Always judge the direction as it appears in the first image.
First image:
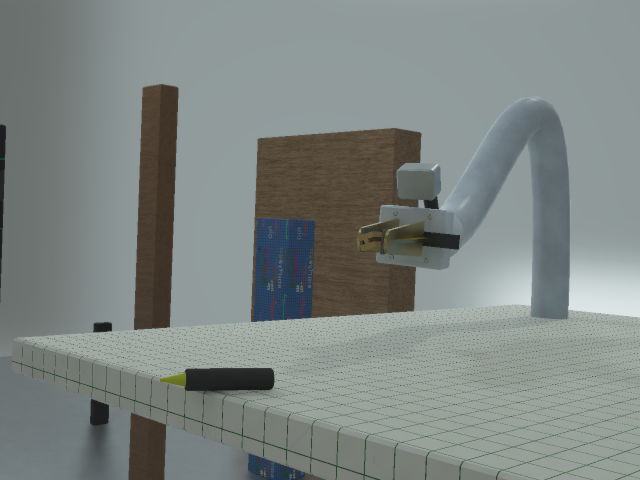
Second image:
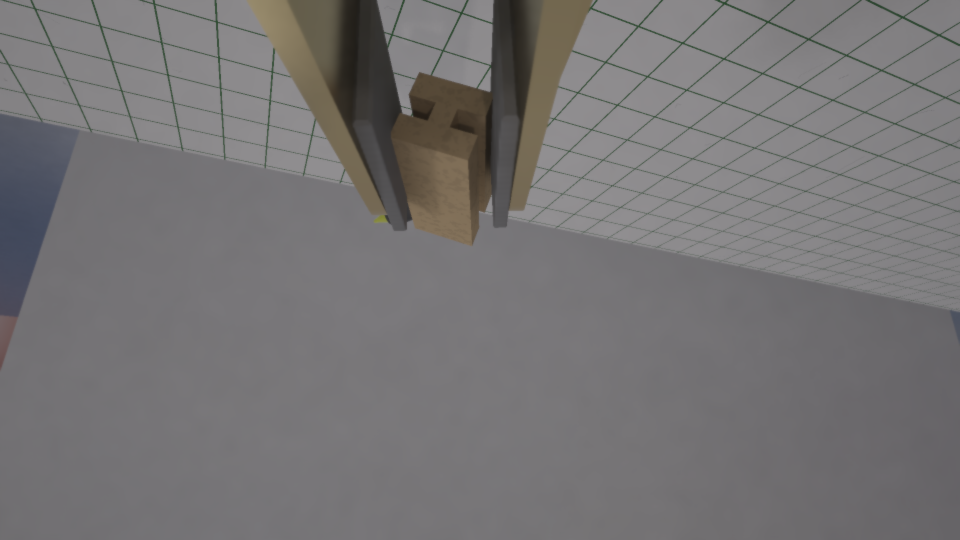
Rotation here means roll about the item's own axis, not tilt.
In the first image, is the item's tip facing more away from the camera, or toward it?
Toward
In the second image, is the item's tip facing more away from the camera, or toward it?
Away
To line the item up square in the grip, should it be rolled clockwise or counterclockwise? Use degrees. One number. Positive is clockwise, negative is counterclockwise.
21.1
